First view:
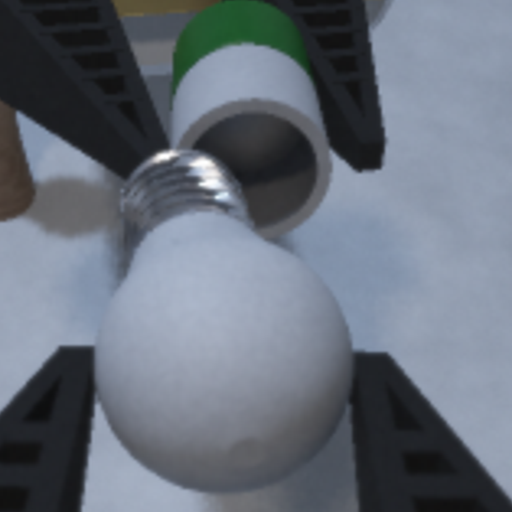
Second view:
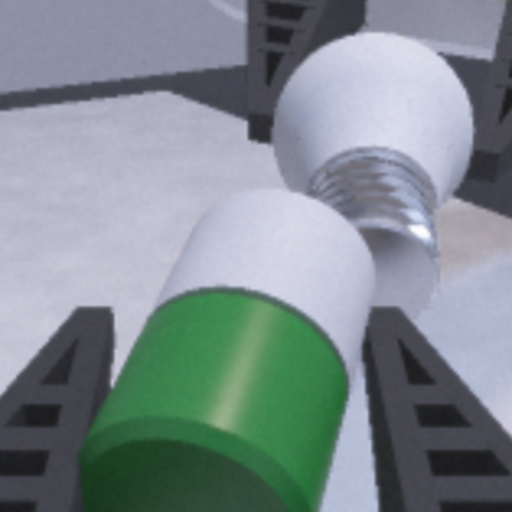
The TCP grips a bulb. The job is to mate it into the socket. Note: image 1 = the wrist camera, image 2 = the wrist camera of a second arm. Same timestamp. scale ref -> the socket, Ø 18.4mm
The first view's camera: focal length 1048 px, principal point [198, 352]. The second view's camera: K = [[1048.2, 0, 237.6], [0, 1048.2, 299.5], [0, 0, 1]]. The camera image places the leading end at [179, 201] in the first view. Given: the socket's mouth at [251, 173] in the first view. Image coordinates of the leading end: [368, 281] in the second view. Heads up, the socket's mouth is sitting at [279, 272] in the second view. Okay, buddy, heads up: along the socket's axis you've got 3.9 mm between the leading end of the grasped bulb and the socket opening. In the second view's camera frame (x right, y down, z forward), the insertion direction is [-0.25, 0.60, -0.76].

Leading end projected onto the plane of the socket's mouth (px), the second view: [363, 301]
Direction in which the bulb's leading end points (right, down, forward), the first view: [-0.15, -0.62, 0.77]
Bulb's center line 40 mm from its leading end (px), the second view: [372, 119]
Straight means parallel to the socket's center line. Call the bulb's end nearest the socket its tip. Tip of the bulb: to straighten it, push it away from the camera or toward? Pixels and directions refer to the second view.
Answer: Away
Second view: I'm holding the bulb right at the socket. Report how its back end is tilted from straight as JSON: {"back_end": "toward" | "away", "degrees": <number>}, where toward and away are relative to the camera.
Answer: {"back_end": "away", "degrees": 2}
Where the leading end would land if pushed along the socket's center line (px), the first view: [179, 186]
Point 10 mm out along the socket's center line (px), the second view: [297, 225]
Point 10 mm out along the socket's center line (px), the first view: [255, 211]
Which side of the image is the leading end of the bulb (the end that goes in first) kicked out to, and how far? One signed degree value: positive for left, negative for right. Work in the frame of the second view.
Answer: -8°
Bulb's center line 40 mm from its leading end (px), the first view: [230, 392]
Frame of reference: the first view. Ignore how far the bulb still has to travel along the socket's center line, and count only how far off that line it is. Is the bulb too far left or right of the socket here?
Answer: left
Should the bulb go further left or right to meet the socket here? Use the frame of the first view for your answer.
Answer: right
